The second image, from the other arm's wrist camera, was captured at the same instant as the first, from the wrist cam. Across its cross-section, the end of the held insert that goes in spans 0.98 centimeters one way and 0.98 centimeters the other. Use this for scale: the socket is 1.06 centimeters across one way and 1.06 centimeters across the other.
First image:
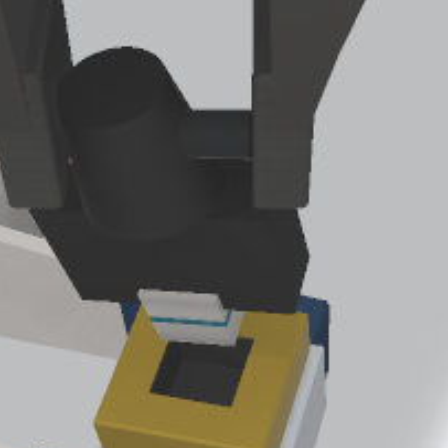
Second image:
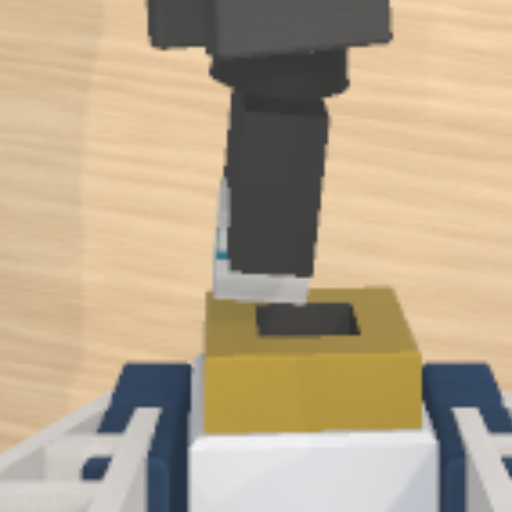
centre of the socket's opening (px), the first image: (202, 365)
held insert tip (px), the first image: (208, 312)
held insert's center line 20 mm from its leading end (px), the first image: (161, 205)
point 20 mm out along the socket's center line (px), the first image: (178, 256)
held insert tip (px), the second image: (257, 283)
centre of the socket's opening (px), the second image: (306, 319)
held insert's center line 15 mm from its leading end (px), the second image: (271, 150)
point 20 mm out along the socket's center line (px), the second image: (306, 137)
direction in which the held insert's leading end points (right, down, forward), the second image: [-0.10, 0.98, 0.14]
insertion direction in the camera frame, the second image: [0.00, 1.00, 0.04]
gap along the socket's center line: 4.1 mm
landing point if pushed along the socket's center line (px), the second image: (257, 320)
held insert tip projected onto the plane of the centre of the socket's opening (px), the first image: (212, 332)
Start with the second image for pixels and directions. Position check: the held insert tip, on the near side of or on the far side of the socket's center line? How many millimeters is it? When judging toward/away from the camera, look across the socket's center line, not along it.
0.5 mm to the near side
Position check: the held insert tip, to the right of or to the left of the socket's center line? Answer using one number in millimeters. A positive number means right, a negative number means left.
-5.3
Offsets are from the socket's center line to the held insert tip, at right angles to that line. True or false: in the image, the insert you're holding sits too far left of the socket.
True
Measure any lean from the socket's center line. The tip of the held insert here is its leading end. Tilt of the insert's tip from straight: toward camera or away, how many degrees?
Away, 6.1°
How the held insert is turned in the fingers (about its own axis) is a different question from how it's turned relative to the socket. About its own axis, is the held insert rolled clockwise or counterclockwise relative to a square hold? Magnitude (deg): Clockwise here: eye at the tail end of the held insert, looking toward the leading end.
14.0 deg clockwise
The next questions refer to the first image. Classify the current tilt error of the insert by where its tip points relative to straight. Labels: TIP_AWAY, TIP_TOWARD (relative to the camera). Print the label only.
TIP_AWAY
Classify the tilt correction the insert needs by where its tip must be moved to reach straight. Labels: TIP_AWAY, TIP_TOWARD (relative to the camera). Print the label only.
TIP_TOWARD
